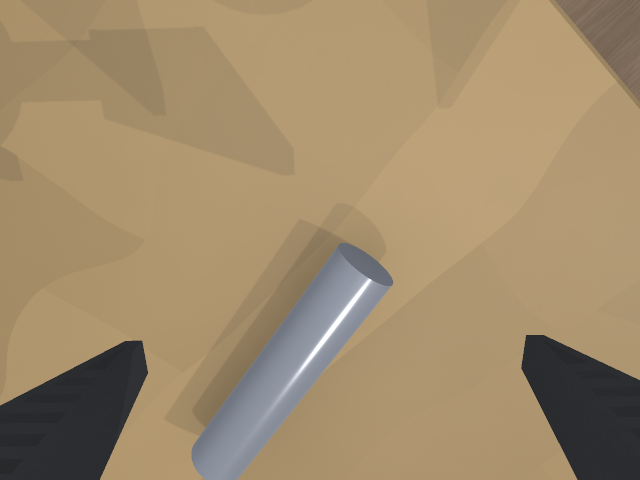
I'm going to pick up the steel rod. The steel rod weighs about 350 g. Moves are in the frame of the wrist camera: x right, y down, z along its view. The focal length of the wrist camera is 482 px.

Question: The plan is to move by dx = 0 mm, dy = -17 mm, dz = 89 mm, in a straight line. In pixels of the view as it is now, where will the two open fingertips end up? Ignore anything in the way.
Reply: (222, 264) and (432, 260)

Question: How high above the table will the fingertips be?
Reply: -19 mm

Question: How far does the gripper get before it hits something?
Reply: About 73 mm
